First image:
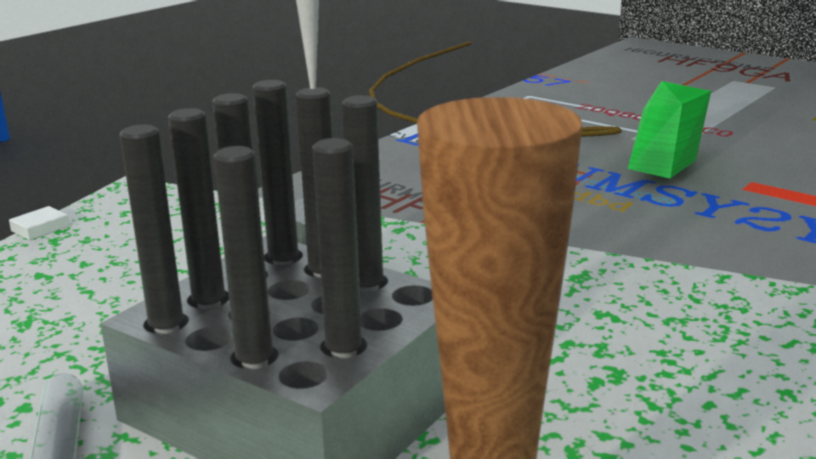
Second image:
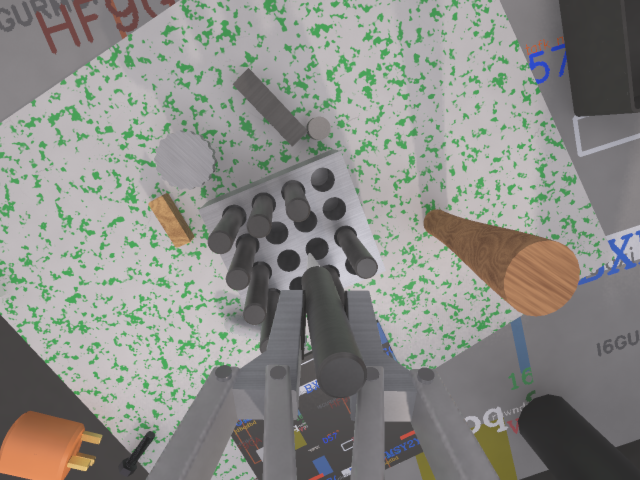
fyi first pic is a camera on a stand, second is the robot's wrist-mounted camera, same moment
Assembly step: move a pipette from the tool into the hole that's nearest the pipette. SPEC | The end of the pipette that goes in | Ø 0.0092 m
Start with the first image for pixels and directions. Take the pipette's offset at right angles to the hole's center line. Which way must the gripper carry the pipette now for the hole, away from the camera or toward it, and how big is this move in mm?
Toward the camera, 2.1 mm.
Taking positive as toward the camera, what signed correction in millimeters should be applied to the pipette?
+2.1 mm
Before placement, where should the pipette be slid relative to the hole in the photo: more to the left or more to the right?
It should be slid more to the right.
